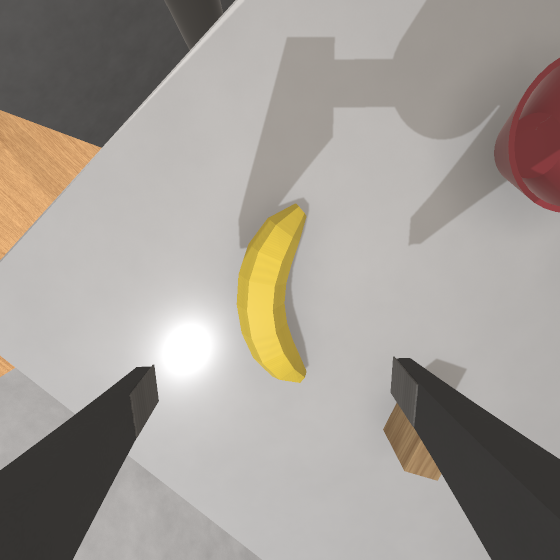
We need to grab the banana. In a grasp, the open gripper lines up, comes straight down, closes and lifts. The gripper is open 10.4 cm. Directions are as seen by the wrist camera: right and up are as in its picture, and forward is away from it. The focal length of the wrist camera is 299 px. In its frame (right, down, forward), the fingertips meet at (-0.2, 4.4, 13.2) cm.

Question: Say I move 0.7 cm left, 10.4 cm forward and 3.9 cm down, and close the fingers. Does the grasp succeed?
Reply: No.

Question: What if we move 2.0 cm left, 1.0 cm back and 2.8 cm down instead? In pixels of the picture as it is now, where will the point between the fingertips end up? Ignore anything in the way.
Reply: (224, 456)

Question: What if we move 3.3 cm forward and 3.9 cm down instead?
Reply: (276, 429)
